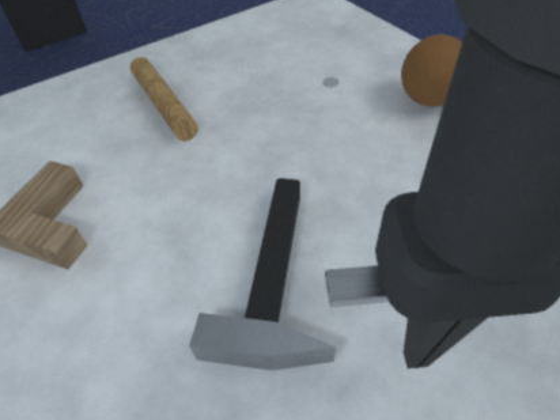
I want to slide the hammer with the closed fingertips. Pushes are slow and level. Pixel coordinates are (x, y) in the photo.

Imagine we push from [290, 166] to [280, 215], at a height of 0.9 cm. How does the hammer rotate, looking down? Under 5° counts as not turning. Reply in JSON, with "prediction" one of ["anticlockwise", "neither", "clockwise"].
{"prediction": "neither"}
